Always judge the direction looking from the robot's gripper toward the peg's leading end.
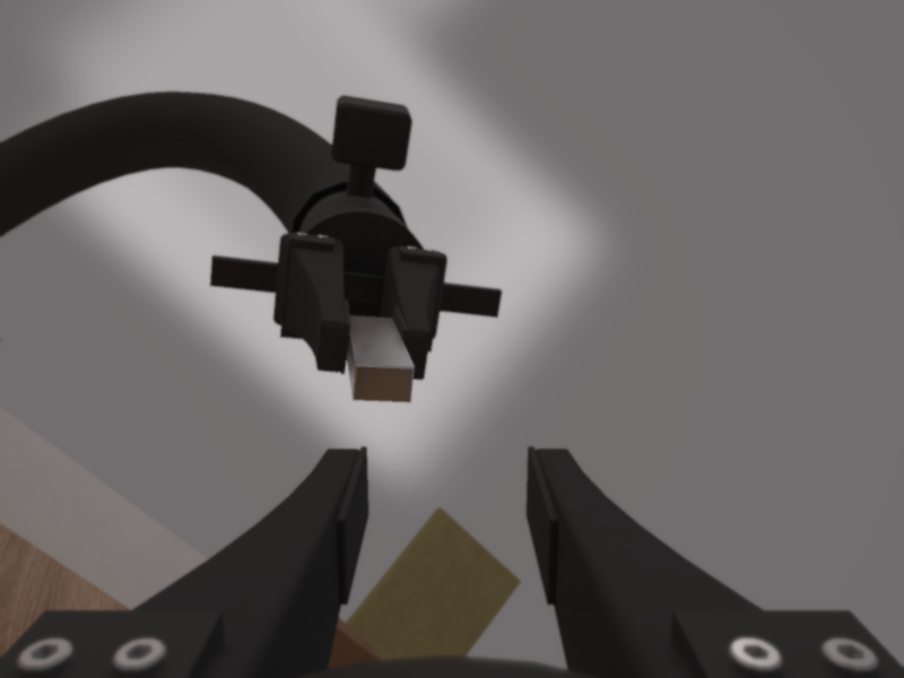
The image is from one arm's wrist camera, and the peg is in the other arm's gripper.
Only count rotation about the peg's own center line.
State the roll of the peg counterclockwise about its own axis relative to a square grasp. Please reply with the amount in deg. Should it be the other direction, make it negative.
-2

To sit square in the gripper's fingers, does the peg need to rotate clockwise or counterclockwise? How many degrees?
2 deg counterclockwise
